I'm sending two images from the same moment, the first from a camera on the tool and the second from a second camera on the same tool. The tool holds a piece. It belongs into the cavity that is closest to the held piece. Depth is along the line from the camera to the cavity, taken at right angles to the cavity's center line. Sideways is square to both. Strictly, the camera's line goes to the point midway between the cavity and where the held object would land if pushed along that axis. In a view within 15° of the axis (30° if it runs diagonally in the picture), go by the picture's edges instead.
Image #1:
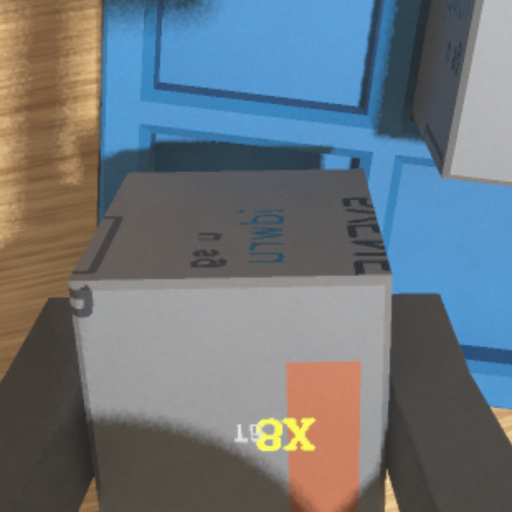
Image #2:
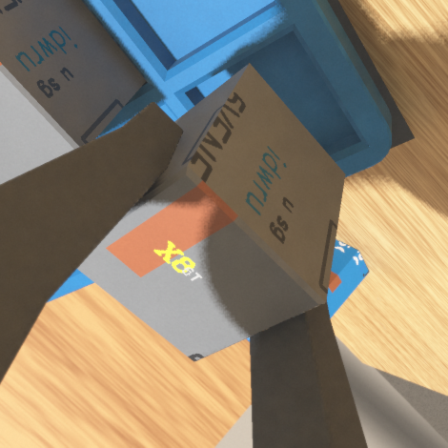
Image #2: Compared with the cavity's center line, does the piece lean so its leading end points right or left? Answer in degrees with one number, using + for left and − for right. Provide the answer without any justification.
-1
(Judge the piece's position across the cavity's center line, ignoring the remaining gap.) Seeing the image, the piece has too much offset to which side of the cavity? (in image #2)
The left
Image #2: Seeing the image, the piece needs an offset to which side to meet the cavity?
The right
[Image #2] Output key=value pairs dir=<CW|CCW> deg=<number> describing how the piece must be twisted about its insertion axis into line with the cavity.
dir=CW deg=8
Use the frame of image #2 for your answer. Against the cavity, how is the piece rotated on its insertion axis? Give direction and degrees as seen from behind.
Anticlockwise 8°
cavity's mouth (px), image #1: (245, 247)
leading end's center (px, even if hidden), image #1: (250, 277)
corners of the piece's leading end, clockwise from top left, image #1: (135, 176), (357, 172), (354, 368), (154, 372)
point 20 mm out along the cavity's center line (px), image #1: (238, 286)
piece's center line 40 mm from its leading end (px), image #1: (240, 388)
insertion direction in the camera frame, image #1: [0.01, -0.44, 0.90]
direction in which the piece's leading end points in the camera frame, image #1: [-0.01, -0.44, 0.90]
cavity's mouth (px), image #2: (272, 120)
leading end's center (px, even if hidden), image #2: (246, 156)
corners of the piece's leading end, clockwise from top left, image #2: (154, 141), (250, 66), (340, 171), (243, 228)
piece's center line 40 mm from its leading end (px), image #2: (203, 253)
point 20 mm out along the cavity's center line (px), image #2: (259, 155)
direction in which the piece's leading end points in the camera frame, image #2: [0.14, -0.57, 0.81]
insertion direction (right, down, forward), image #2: [0.13, -0.59, 0.80]
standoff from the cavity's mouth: 21.4 mm
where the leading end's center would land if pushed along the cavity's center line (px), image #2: (262, 118)
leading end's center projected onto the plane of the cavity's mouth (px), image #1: (257, 236)
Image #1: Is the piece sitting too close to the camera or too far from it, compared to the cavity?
Too close
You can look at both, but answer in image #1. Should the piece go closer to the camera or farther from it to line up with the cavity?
Farther
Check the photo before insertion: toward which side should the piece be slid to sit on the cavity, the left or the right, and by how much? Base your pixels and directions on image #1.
The left, 1.8 mm
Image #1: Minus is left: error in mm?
1.8 mm
